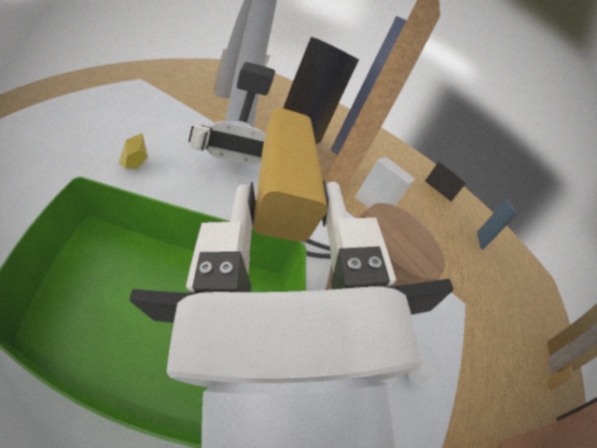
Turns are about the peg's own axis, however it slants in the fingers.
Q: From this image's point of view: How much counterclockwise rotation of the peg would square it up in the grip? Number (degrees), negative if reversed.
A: 19.8
